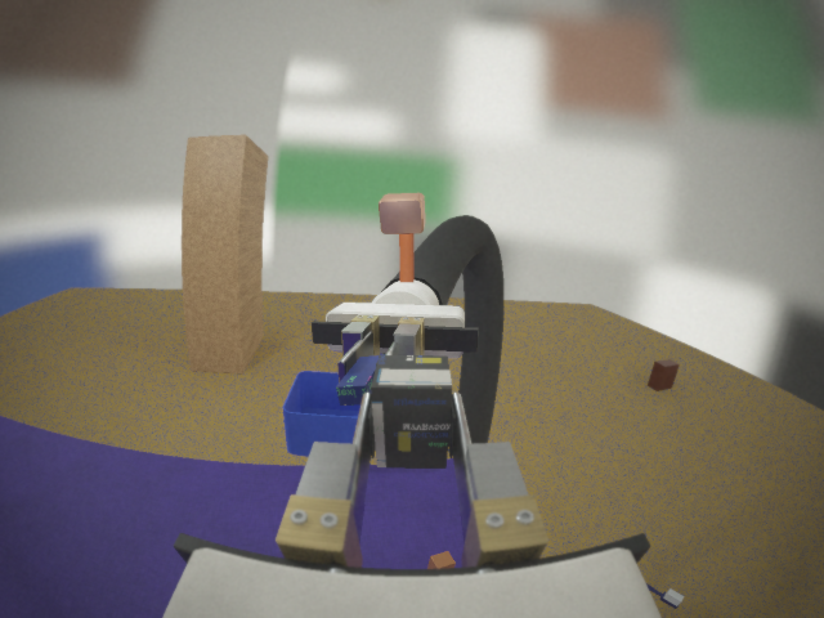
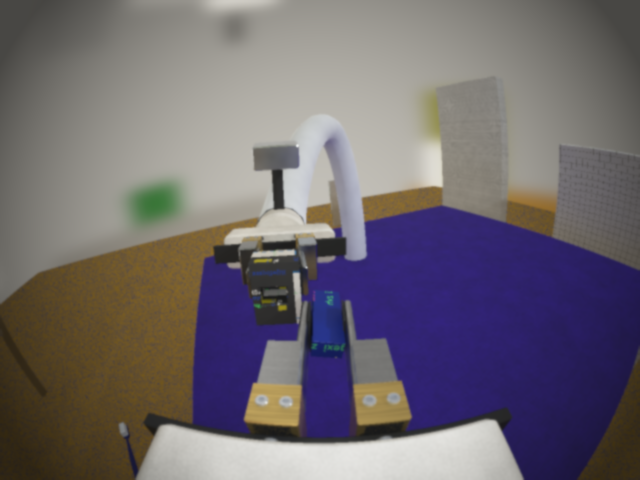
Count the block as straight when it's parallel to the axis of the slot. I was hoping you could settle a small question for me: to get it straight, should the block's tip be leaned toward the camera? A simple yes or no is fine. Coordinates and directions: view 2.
No
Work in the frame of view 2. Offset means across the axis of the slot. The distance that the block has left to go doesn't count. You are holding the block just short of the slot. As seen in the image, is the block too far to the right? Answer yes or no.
Yes
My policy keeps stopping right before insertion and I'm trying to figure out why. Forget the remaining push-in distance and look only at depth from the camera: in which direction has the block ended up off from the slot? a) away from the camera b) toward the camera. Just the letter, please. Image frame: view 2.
a
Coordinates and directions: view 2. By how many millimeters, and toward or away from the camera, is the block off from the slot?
2 mm away from the camera.
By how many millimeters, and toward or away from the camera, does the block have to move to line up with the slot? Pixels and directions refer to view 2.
2 mm toward the camera.
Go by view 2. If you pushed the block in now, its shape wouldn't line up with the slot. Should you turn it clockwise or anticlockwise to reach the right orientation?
Turn it anticlockwise.
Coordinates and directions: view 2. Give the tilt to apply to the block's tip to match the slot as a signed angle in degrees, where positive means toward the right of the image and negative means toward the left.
-5°
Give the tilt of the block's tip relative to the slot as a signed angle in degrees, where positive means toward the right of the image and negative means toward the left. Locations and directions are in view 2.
+5°
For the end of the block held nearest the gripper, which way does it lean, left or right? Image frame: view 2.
left
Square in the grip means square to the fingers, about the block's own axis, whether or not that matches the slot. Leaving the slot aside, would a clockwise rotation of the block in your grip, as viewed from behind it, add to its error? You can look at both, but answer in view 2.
Yes
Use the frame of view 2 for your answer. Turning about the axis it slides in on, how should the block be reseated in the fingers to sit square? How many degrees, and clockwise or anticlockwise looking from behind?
8 degrees anticlockwise
